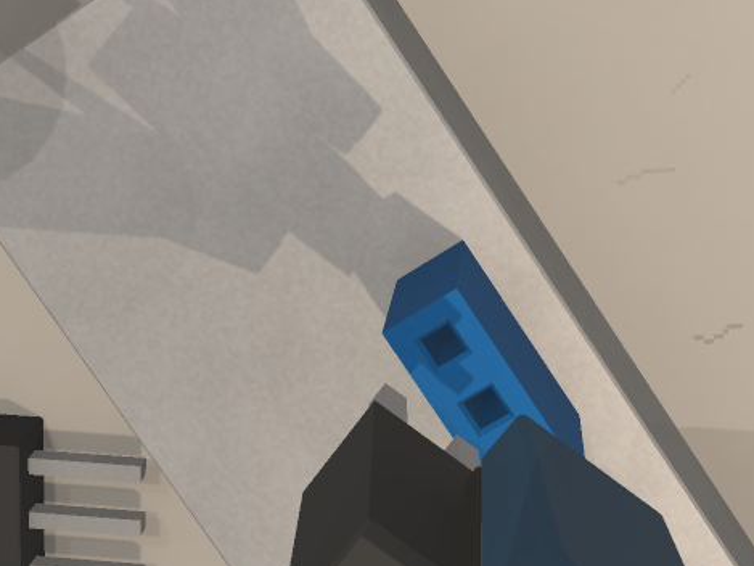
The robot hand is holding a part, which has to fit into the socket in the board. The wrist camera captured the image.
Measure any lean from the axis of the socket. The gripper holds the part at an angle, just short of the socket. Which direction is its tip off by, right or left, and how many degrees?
Left, 5 degrees
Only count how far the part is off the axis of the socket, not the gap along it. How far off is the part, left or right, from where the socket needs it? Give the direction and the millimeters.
2 mm left
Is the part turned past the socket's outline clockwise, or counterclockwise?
counterclockwise
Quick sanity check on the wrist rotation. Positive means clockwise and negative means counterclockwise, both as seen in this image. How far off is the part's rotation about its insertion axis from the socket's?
-20°
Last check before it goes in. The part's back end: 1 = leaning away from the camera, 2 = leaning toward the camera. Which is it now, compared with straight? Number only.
2
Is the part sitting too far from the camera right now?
No
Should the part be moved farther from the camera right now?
Yes
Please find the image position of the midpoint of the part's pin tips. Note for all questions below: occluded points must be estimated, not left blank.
x=459, y=452
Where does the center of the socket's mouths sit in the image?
x=485, y=410
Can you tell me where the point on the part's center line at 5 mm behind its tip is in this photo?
x=462, y=477
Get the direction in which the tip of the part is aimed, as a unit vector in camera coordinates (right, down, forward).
[-0.03, -0.10, 0.99]
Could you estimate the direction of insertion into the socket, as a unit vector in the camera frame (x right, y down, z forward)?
[0.07, -0.16, 0.99]
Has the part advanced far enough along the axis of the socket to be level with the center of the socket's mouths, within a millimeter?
No
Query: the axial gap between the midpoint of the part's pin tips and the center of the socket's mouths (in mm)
16 mm
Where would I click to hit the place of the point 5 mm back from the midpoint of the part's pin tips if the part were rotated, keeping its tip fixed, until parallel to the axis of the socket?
x=456, y=480
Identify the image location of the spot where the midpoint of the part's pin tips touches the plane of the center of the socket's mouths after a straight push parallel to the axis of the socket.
x=465, y=380
